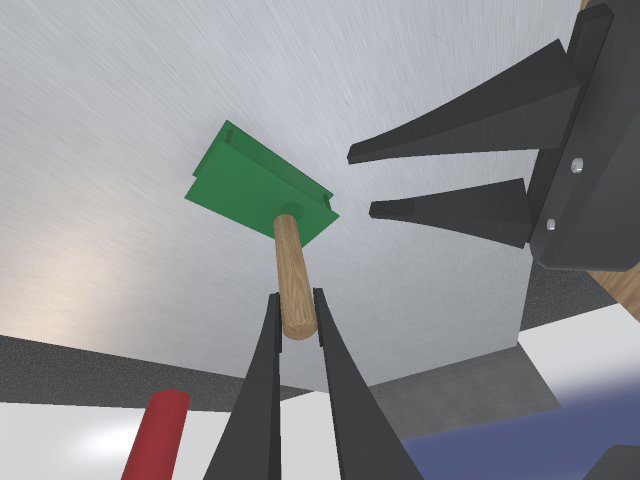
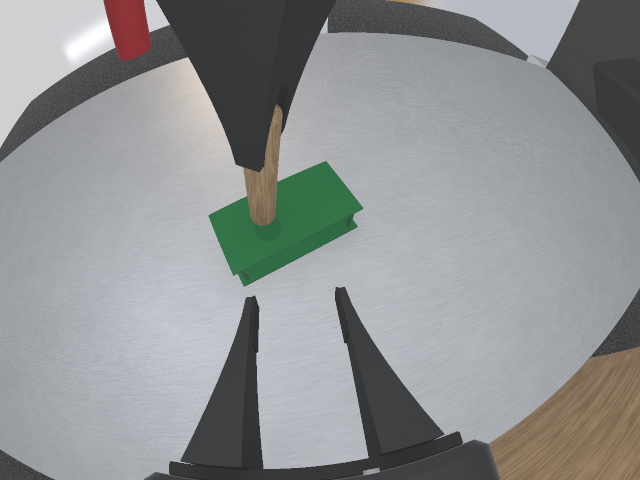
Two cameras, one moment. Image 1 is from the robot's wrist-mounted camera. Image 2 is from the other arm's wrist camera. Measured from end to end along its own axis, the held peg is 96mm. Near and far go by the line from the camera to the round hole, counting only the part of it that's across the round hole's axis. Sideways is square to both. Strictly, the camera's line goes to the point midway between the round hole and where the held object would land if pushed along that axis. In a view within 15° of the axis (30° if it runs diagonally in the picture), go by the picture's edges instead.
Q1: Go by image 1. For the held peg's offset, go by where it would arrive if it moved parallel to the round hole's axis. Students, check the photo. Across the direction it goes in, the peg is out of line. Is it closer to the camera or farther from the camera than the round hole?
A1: Farther
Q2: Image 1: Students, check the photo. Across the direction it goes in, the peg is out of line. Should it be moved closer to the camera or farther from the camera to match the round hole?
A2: Closer
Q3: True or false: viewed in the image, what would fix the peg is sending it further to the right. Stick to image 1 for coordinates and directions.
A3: True
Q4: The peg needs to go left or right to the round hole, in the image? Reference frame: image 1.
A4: Right
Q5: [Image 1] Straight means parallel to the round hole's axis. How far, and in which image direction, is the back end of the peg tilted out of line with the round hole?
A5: 3° to the right
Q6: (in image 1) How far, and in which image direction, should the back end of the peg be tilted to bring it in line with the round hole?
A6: 3° to the left
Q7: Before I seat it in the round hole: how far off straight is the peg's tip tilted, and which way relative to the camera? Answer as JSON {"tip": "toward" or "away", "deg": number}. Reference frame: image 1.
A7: {"tip": "away", "deg": 10}
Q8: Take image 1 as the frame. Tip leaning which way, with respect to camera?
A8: Away from the camera.
